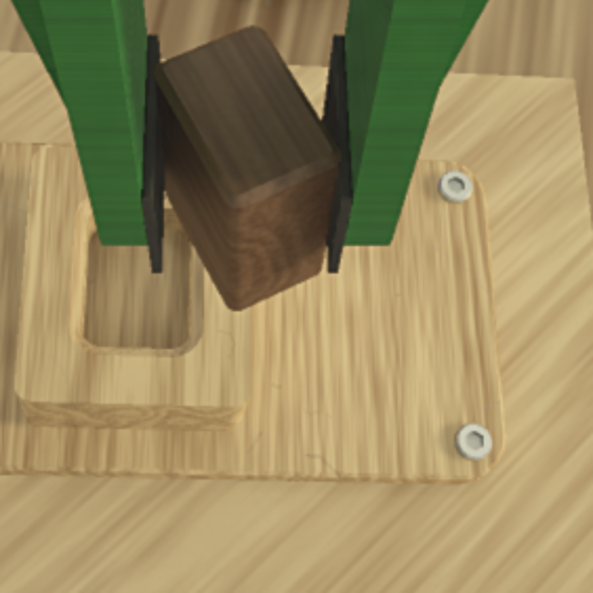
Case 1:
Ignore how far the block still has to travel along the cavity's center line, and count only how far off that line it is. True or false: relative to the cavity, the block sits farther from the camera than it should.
False

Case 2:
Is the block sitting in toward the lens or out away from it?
in

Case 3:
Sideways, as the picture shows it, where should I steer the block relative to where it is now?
Further left

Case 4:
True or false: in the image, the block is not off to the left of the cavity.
True

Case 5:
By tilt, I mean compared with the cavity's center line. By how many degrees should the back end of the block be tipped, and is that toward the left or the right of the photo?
5°, toward the right.

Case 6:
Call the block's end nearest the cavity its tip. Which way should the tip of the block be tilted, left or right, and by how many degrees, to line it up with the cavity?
Left, 5 degrees

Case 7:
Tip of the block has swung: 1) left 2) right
2

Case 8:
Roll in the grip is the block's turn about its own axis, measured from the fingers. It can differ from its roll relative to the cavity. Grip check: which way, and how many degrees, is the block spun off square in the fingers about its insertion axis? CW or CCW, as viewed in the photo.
CCW 27°

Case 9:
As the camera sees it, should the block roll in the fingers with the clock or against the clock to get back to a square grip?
with the clock

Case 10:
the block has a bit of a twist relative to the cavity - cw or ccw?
ccw

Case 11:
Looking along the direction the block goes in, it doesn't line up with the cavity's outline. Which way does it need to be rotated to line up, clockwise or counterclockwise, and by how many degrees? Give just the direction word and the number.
clockwise 27

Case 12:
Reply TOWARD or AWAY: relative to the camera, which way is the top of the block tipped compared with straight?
AWAY

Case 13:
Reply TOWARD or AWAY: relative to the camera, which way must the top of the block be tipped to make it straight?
TOWARD
